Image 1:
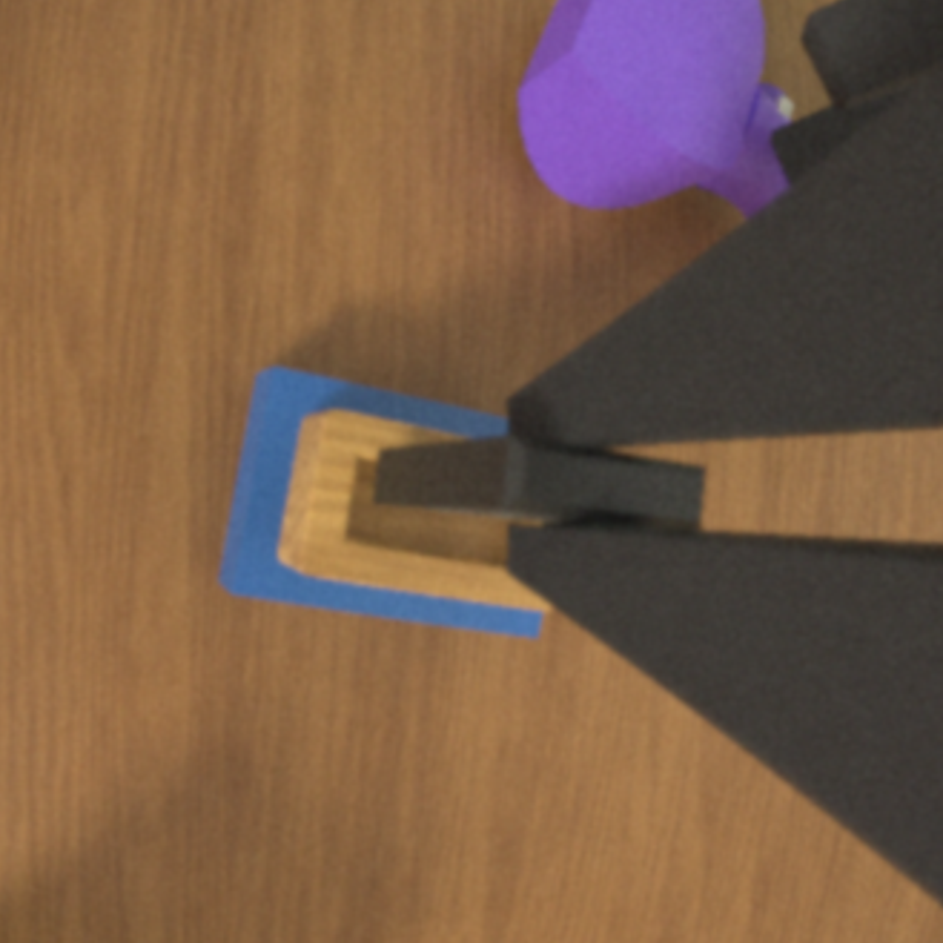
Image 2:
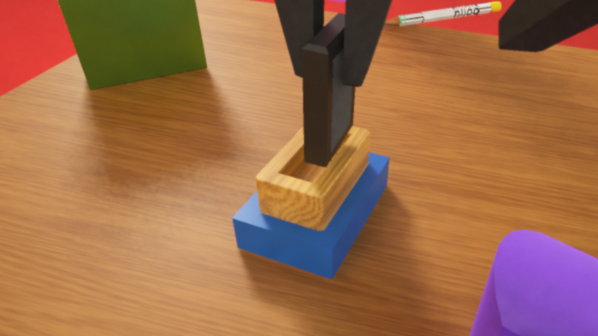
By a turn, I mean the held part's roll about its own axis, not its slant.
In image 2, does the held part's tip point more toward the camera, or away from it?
away

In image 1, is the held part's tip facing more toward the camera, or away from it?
away

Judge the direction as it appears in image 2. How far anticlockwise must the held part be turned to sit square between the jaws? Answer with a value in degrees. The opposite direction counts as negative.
6
